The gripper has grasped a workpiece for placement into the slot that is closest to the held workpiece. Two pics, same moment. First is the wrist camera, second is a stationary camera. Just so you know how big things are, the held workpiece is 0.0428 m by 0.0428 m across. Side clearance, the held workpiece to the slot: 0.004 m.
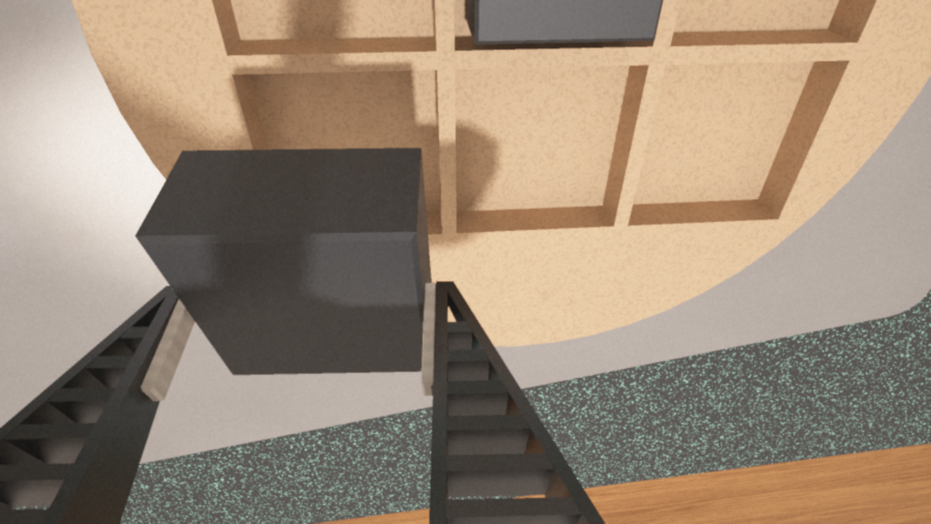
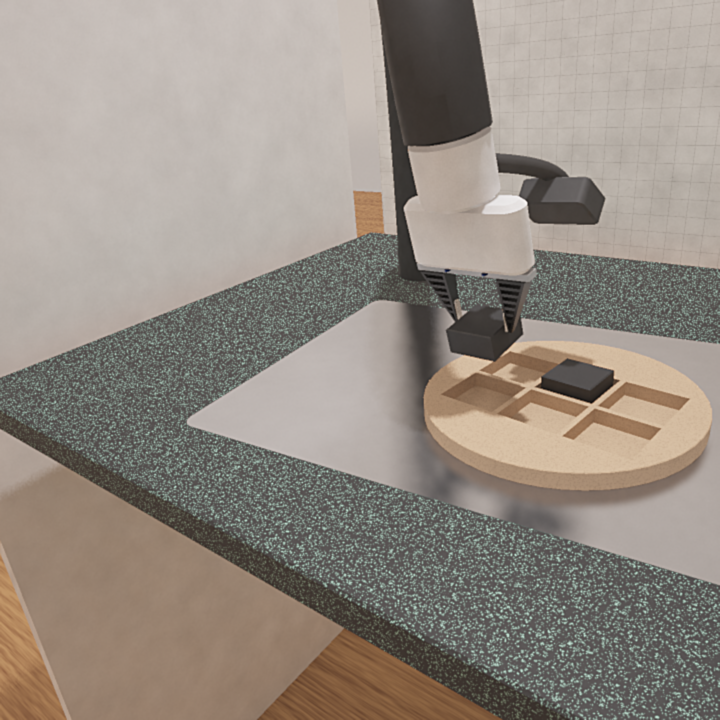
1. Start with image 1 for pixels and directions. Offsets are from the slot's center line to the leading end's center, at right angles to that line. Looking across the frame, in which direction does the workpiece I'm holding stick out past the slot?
To the left.

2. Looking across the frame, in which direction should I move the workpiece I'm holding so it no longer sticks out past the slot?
To the right.

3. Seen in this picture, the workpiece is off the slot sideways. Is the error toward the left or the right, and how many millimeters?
Toward the left, 2 mm

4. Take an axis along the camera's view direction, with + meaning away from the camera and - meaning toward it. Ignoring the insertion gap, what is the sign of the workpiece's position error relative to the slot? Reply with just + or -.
-

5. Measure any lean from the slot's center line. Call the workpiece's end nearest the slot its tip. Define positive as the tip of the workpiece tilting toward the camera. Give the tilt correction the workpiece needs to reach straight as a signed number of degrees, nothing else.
-12

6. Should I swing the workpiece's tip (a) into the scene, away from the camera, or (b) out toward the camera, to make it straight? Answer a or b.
a
